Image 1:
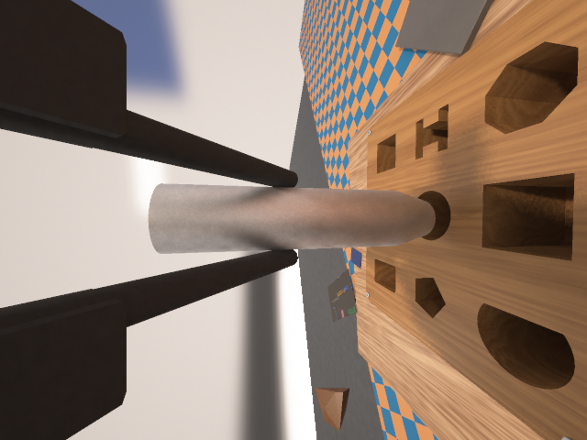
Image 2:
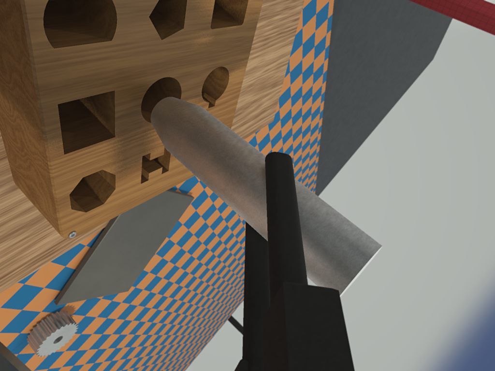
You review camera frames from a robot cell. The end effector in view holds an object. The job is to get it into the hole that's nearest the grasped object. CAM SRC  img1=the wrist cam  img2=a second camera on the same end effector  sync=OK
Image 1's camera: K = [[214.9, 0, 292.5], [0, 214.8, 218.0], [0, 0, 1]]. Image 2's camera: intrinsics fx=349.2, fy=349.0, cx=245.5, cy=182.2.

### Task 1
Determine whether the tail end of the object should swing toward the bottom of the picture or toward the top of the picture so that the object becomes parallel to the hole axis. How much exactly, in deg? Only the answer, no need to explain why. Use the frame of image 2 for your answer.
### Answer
up, 2°

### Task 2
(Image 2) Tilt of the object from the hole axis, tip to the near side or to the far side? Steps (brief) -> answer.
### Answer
If it were straight, the object would be seen about 52° from end-on
It's seen about 49° from end-on
Its tail end leans 52 - 49 = 3° to the near side, so its tip points to the far side
=> far side

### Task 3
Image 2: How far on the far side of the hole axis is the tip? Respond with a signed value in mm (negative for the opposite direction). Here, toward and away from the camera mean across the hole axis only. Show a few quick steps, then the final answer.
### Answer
Image 2: tip at [165, 113], hole at [162, 100]
Image 1: tip at [419, 218], hole at [429, 215]
Let g be the gap along the axis, d the offset away from image 2's camera, and s the offset downward in image 2
s ≈ 3.8 mm
In image 2 it looks 4.7 mm out along the axis: 0.77 g + 0.64 d - 0.01 s = 4.7
In image 1 it looks 1.3 mm across the axis (down is positive): -0.67 d - 0.74 s = 1.3
Solving: g = 11.3 mm, d = -6.1 mm
=> -6.1
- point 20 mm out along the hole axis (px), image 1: [395, 215]
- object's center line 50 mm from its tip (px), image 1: [325, 218]
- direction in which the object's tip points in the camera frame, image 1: [0.98, 0.00, 0.22]
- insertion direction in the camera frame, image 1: [0.99, 0.00, 0.16]
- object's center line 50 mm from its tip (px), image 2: [235, 170]
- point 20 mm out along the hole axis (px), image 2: [188, 120]
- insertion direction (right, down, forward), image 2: [-0.74, -0.56, 0.37]
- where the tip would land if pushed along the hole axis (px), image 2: [151, 102]
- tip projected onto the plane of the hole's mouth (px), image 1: [440, 218]
